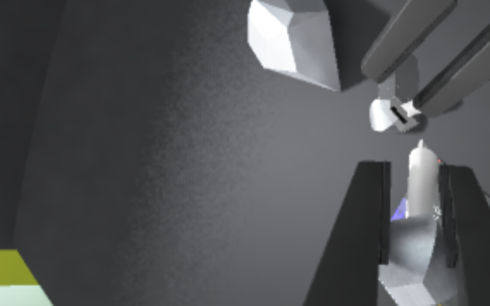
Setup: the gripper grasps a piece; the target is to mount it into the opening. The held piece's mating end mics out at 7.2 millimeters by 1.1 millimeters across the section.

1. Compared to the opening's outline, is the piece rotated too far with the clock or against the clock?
with
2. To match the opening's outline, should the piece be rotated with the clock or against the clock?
against
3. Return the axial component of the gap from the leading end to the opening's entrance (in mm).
17.8
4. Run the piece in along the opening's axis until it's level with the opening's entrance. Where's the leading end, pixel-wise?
[424, 111]
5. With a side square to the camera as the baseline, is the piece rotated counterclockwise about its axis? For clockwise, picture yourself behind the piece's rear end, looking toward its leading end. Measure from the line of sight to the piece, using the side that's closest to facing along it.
yes
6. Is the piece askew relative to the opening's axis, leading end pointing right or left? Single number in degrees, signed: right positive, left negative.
4
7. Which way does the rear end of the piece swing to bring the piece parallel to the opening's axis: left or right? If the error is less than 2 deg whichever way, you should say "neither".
right
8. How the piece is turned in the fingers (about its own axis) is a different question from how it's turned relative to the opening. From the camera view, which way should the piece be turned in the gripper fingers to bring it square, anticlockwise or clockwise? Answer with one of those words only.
clockwise
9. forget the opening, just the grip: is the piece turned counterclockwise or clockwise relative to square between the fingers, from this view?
counterclockwise
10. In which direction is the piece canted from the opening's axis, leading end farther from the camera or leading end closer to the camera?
closer
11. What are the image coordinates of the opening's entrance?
[398, 115]
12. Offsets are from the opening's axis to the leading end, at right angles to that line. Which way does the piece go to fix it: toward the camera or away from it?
Away from the camera, 1.5 mm.
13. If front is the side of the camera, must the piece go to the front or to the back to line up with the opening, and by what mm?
To the back, 1.5 mm.
